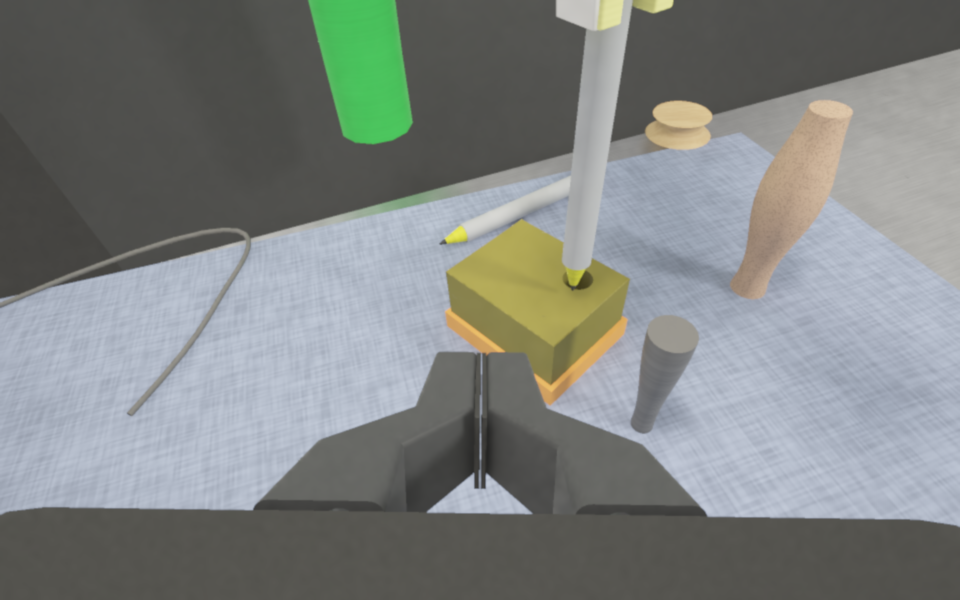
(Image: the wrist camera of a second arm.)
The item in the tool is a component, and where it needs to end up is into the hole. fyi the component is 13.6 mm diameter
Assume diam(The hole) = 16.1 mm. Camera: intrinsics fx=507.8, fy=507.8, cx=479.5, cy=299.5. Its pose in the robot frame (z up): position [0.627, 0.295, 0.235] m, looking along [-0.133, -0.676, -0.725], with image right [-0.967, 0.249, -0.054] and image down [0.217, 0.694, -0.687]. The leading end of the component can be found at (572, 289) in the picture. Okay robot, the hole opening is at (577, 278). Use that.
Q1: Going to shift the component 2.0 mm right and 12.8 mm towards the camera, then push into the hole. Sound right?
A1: Not yet. That move goes the wrong way. Shift the component 2.0 mm right and 12.8 mm away from the camera. Then push it straight in.
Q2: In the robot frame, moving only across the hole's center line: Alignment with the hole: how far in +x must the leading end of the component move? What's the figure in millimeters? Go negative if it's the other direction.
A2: -7.5
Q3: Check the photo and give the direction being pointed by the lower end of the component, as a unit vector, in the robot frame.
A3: [0.03, 0.02, -1.00]
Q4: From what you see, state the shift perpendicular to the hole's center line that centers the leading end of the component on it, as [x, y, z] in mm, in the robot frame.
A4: [-7.5, -10.6, 0.0]
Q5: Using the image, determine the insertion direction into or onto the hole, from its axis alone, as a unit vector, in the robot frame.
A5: [0.00, 0.00, -1.00]
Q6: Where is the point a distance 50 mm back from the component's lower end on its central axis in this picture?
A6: (583, 206)
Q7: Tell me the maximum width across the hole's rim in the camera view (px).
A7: 31 px
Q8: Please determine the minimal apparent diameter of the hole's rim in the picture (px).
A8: 21 px
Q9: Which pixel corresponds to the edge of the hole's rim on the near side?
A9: (576, 289)
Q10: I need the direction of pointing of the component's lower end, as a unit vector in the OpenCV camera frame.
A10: [0.03, 0.71, 0.70]
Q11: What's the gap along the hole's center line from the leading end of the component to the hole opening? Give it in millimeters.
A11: 4.3 mm
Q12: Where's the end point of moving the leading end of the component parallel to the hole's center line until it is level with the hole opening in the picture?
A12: (571, 295)
